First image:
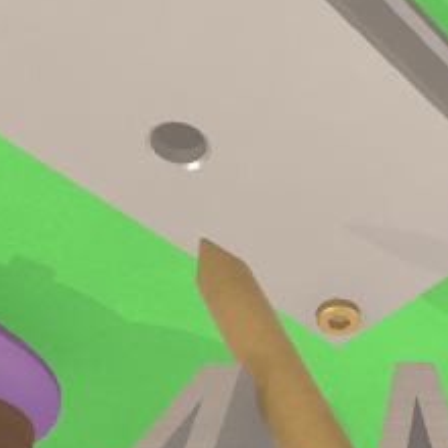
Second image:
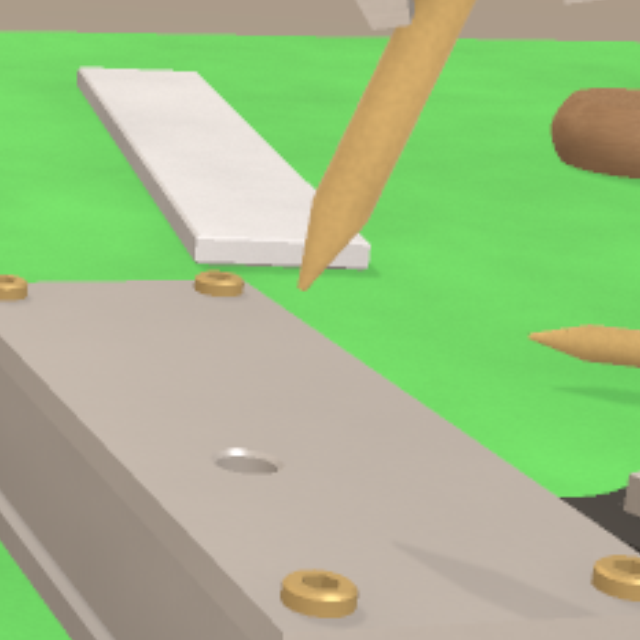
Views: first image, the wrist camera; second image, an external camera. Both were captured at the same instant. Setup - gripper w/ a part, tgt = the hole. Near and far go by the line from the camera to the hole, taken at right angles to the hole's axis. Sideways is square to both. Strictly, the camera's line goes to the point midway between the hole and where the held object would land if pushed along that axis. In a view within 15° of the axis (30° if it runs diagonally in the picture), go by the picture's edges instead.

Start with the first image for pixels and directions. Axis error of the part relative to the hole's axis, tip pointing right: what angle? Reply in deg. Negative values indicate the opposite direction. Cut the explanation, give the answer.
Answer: -14
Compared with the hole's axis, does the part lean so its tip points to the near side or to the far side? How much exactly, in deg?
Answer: 16° to the far side
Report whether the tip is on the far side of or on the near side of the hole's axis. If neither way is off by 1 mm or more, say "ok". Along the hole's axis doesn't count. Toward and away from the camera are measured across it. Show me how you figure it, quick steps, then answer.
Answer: The first image: tip at (203, 241), hole at (178, 146)
The second image: tip at (301, 289), hole at (247, 461)
Let g be the gap along the axis, d the offset away from the first image's camera, and s the offset to the right in the first image
s ≈ 3.1 mm
In the first image it looks 10.0 mm out along the axis: 0.62 g + 0.78 d - 0.01 s = 10.0
In the second image it looks 17.4 mm out along the axis: 0.95 g - 0.29 d - 0.15 s = 17.4
Solving: g = 18.3 mm, d = -1.7 mm
=> Near side
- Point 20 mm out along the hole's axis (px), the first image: (172, 259)
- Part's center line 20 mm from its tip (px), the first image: (254, 335)
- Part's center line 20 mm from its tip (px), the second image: (391, 103)
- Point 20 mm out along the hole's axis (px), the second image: (265, 270)
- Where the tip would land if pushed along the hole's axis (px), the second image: (282, 464)
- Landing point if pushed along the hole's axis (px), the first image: (206, 138)
